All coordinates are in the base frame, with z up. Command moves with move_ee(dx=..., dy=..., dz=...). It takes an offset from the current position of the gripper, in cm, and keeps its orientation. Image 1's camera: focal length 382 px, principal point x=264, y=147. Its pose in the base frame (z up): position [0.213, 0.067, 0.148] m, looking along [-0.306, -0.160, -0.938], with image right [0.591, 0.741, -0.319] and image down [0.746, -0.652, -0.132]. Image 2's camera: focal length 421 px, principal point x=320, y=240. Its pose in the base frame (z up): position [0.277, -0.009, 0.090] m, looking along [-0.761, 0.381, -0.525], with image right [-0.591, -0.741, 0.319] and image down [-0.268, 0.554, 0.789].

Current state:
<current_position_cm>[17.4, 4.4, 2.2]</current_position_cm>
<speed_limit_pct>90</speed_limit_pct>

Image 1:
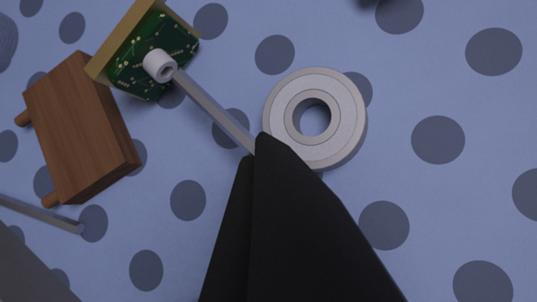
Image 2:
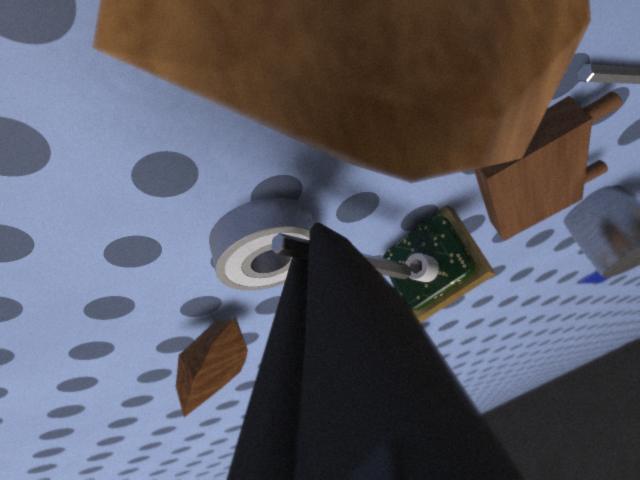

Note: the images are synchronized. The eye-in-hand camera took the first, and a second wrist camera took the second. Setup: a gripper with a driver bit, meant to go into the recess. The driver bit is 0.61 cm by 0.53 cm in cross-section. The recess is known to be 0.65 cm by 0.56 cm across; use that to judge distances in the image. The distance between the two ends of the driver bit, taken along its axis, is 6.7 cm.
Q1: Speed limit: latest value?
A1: 90%
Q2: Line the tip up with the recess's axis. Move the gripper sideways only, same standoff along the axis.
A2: move_ee(dx=0.0, dy=-0.2, dz=-0.2)
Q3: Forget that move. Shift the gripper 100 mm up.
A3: move_ee(dx=0.0, dy=0.0, dz=10.0)
